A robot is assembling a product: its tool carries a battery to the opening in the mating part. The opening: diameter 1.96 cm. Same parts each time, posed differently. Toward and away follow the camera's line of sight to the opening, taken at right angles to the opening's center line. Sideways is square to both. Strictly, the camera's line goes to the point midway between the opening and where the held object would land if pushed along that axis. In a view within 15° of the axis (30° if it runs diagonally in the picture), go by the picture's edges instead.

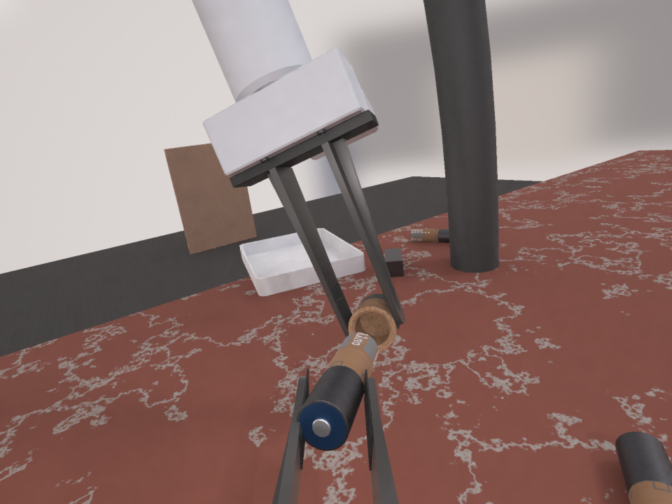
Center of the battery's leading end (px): (360, 349)
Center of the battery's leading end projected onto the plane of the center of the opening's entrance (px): (368, 333)

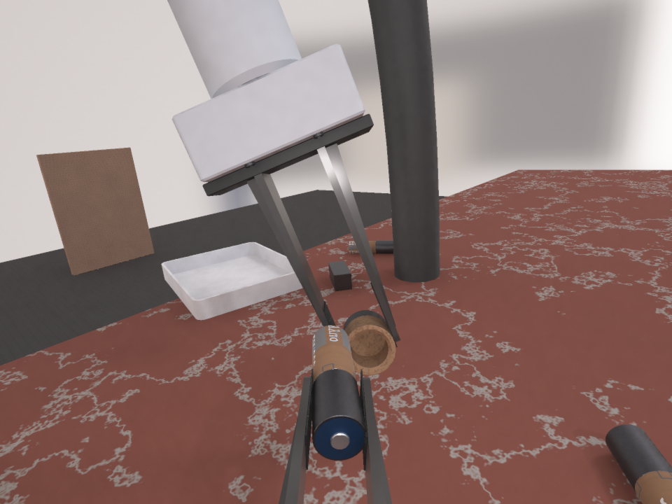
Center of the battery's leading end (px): (330, 341)
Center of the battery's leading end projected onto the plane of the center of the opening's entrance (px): (330, 338)

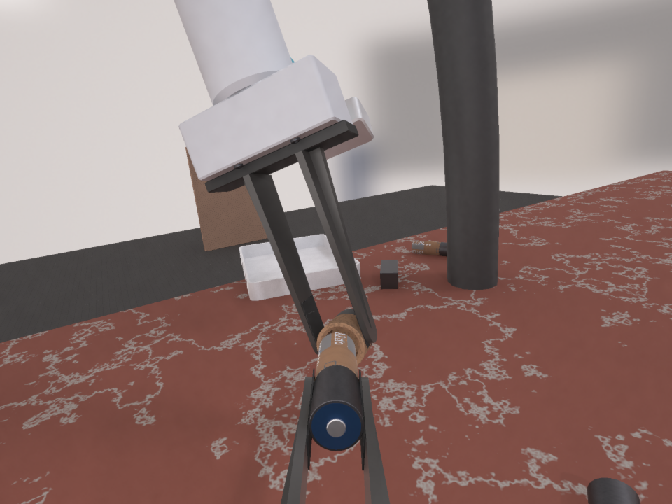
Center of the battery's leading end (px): (337, 349)
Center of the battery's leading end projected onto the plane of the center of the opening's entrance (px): (343, 341)

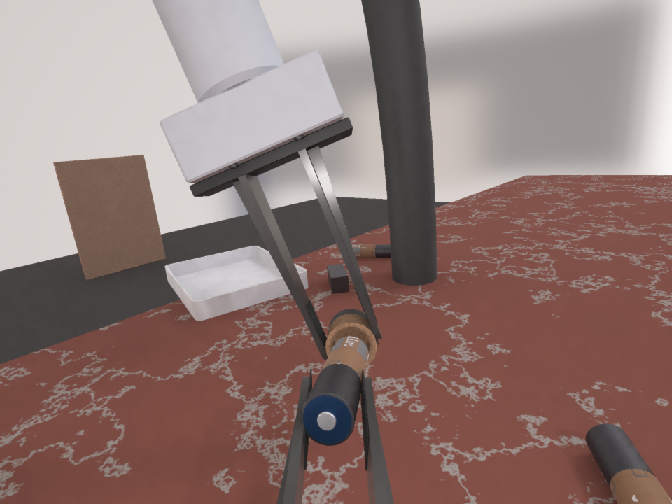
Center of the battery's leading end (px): (350, 353)
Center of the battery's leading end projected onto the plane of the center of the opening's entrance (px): (350, 347)

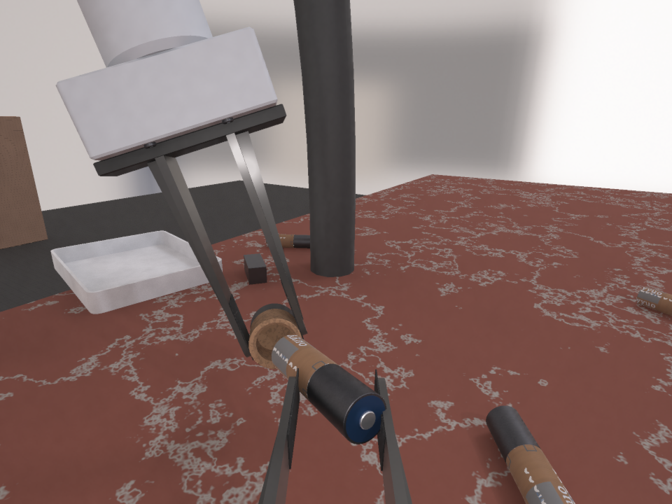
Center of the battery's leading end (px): (288, 352)
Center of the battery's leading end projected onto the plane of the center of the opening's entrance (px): (287, 346)

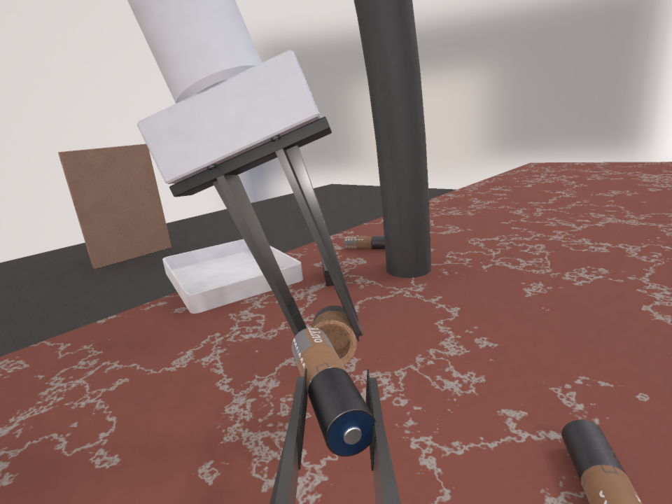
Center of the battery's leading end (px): (309, 344)
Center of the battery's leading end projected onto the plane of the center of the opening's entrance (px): (312, 334)

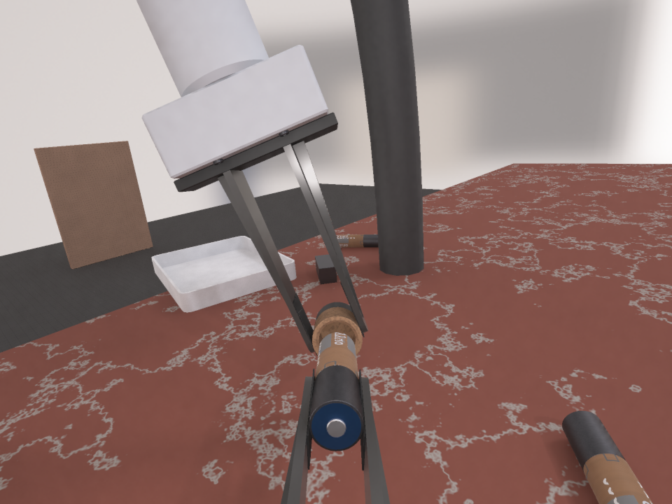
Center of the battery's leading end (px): (337, 349)
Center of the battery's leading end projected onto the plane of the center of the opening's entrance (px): (337, 340)

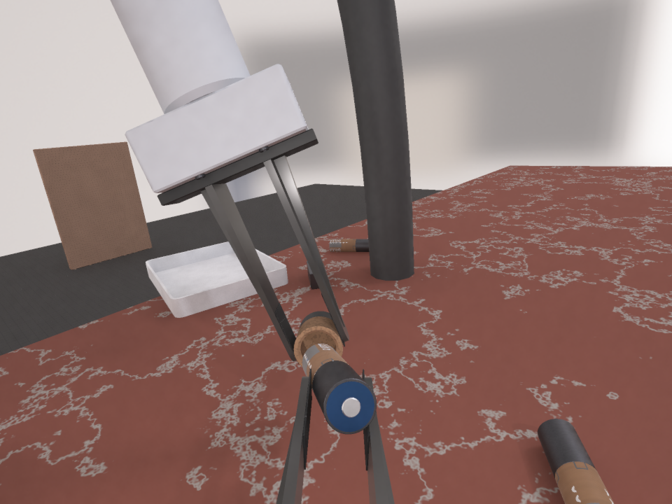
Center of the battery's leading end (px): (320, 362)
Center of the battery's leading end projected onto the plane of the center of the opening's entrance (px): (321, 348)
